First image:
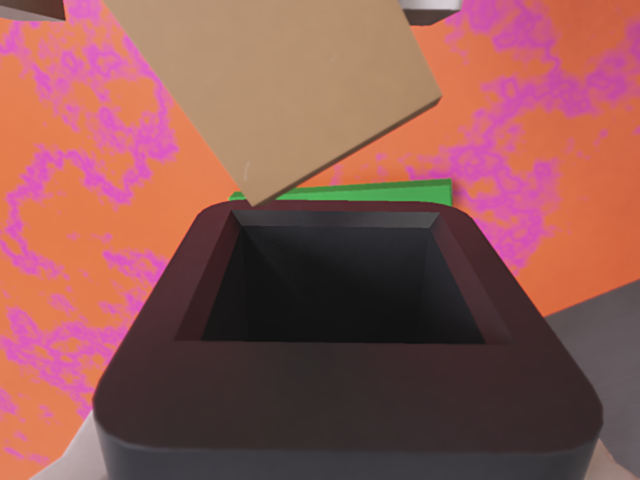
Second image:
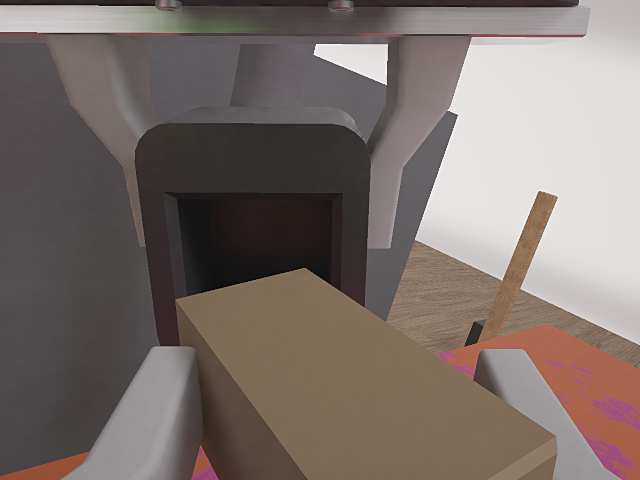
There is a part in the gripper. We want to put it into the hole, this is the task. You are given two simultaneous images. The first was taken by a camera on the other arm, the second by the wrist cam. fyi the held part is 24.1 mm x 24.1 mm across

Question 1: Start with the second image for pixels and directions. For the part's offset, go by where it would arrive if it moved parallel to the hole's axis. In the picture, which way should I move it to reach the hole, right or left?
left
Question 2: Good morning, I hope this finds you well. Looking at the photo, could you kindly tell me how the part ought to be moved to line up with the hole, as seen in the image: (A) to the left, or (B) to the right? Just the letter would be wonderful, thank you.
A
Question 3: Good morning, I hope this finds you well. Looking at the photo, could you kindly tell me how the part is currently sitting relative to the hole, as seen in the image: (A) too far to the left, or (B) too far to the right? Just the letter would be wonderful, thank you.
B
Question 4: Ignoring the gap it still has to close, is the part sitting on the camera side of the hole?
No
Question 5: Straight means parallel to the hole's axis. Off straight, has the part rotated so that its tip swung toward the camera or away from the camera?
Away from the camera
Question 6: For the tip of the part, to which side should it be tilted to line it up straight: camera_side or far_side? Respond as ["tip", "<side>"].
["tip", "camera_side"]
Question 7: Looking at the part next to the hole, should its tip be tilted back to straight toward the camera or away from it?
Its tip should be tilted back toward the camera.
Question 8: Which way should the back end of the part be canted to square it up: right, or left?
It should be canted left.
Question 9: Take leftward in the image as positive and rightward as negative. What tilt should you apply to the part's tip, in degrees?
-30°
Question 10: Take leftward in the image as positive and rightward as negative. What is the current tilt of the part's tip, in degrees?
30°
